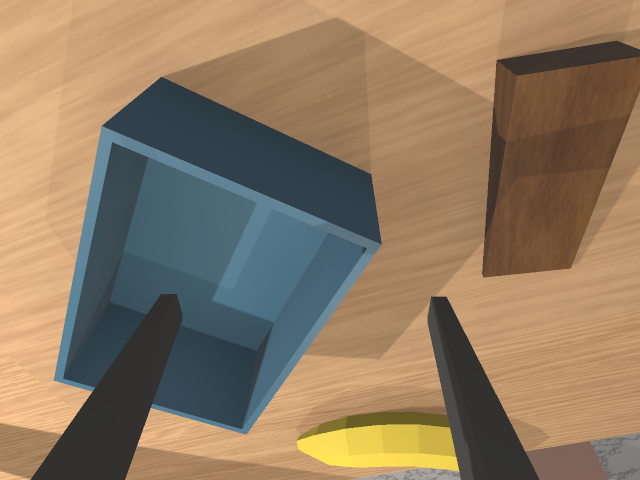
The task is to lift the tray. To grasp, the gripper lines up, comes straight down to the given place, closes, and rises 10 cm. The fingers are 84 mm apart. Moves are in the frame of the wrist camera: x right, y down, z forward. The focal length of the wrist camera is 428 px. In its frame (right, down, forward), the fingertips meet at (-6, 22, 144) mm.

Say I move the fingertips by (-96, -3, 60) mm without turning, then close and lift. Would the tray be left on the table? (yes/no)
no

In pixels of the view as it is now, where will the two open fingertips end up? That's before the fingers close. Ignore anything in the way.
(20, 278) and (194, 280)

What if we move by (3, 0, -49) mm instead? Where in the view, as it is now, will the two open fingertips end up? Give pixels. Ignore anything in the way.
(122, 337) and (501, 342)

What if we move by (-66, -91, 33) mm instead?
(46, 73) and (246, 71)
